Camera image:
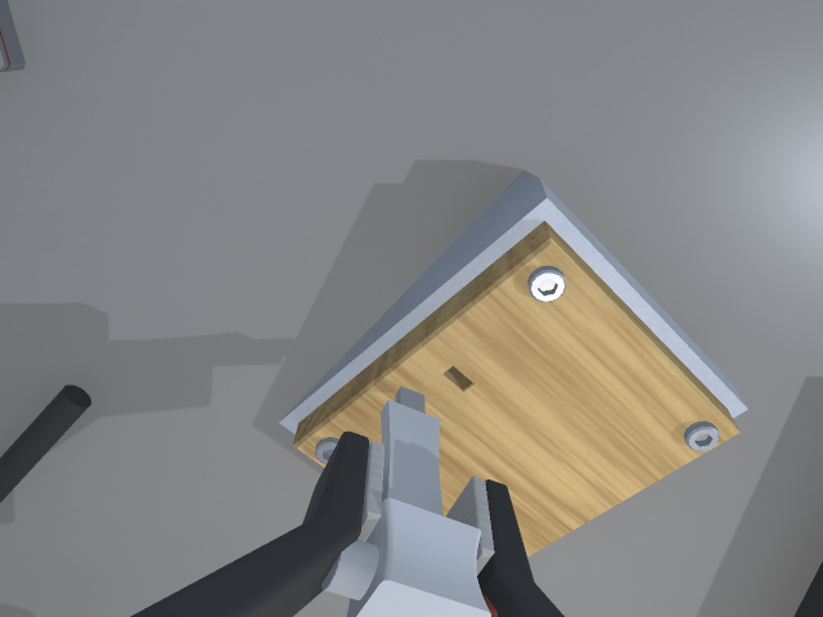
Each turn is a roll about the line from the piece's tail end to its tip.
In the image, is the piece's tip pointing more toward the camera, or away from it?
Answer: Away
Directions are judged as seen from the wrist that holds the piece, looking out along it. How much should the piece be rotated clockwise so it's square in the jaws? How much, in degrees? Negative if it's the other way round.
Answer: -2.2
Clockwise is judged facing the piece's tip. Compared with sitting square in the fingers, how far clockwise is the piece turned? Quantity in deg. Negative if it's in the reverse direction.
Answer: -2.2
